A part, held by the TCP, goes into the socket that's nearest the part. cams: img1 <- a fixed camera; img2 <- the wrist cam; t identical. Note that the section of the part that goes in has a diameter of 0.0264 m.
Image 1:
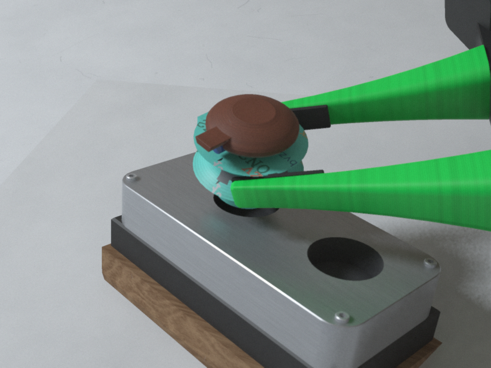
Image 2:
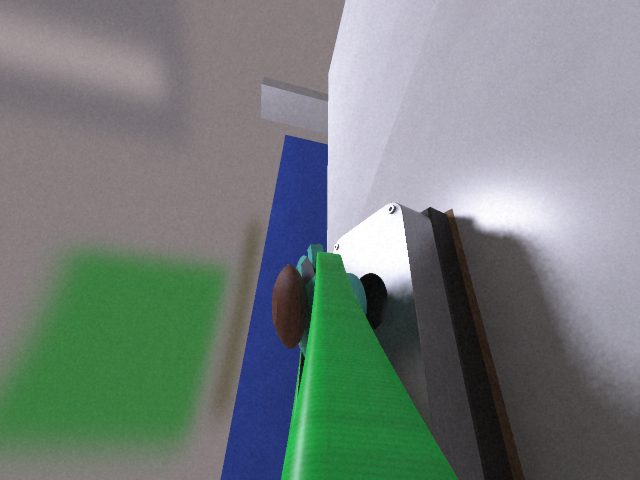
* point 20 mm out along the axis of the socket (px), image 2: x=331, y=294
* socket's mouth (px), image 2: x=367, y=301
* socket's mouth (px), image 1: x=247, y=199

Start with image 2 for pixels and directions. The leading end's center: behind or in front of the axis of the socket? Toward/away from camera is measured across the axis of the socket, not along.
behind
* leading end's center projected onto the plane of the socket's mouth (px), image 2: x=364, y=303
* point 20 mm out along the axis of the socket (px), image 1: x=252, y=154
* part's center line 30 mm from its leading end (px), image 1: x=252, y=124
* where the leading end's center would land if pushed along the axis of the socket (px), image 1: x=244, y=201
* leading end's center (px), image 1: x=246, y=186
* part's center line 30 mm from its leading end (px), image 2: x=289, y=304

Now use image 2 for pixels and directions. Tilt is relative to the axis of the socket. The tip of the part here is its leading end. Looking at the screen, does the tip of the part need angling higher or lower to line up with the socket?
Lower

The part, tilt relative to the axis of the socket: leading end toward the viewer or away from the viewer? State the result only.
toward

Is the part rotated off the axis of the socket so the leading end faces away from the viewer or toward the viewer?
toward
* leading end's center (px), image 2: x=352, y=301

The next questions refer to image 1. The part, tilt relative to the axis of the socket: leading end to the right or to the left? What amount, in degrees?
0 deg
